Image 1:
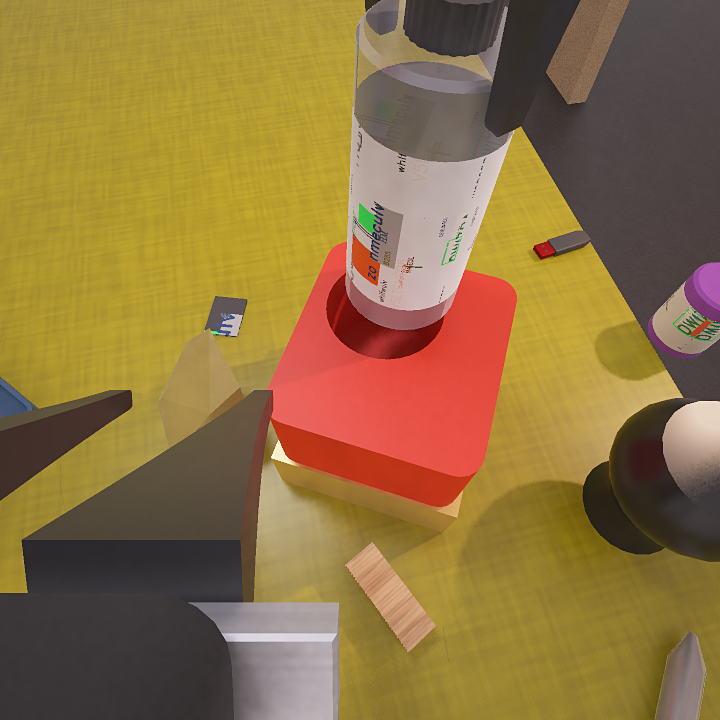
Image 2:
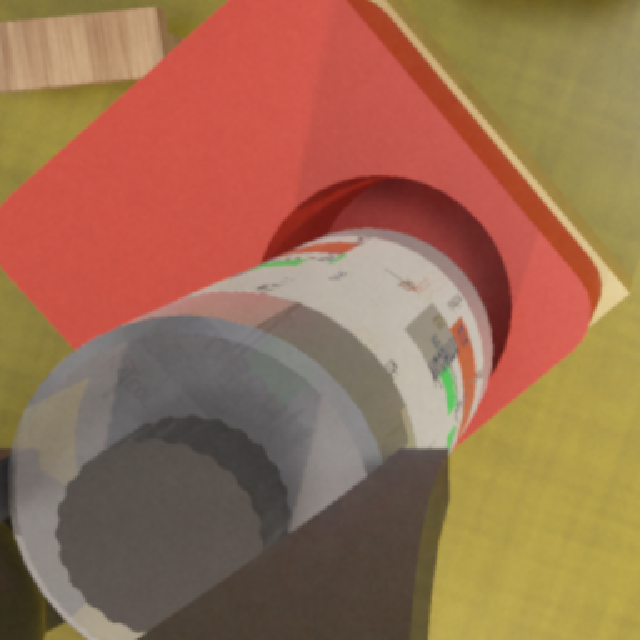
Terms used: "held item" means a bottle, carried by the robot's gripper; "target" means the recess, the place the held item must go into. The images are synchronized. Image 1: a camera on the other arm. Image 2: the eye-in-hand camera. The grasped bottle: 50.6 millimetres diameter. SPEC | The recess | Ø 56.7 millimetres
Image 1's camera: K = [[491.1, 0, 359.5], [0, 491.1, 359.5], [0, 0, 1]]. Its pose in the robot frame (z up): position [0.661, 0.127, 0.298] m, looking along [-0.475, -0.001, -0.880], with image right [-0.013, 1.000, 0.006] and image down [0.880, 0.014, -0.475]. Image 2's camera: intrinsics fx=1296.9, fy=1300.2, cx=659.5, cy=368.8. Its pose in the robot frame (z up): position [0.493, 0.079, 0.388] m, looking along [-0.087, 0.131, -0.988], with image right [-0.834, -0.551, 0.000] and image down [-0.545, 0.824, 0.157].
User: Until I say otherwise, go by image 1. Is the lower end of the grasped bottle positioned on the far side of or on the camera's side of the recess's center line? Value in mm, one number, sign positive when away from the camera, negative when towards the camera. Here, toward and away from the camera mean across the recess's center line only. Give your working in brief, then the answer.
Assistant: Image 1: leading end at (399, 286), recess at (385, 307)
Image 2: leading end at (375, 345), recess at (383, 305)
Let g be the gap along the axis, d the offset away from image 1's camera, and s the offset to the right in image 1
s ≈ 5.7 mm
In image 1 it looks 10.0 mm out along the axis: 0.57 g + 0.82 d - 0.02 s = 10.0
In image 2 it looks 6.8 mm across the axis (down is positive): 0.92 d + 0.4 s = 6.8
Solving: g = 10.7 mm, d = 4.9 mm
Final answer: 4.9
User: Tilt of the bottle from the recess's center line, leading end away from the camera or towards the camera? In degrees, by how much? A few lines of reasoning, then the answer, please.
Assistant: Leading end at (399, 286)
50 mm back along its center line: (416, 203)
If it were straight, that would be at (410, 205)
The difference has a component of 3.3 px away from the camera
At about 1.94 px/mm, that's 3.3 / 1.94 = 1.7 mm
Its rear end leans asin(1.7 / 50) = 2° that way, so its leading end points towards the camera
Final answer: towards, 2 degrees
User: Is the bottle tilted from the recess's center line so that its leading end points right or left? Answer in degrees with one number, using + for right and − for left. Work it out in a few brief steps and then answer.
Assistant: Leading end at (399, 286)
50 mm back along its center line: (416, 203)
If it were straight, that would be at (410, 205)
The difference has a component of 5.7 px right
At about 2.67 px/mm, that's 5.7 / 2.67 = 2.1 mm
Its rear end leans asin(2.1 / 50) = 2° that way, so its leading end points left
Final answer: -2
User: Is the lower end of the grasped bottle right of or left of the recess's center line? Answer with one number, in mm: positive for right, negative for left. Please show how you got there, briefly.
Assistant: Leading end at (399, 286), recess at (385, 307)
Gap along the axis ≈ 10.7 mm
Pushed straight in, it lands at (398, 300)
Its miss has a component of 12.0 px right
Scale that way ≈ 2.08 px/mm
Offset = 12.0 / 2.08 = 5.8 mm
Final answer: 5.8
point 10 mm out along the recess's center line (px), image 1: (386, 295)
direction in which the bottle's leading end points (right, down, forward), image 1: [-0.05, 0.50, 0.86]
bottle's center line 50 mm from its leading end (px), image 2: (314, 400)
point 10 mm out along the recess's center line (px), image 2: (374, 310)
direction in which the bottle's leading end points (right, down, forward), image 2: [0.00, -0.21, 0.98]
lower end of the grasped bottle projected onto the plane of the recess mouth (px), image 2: (385, 339)
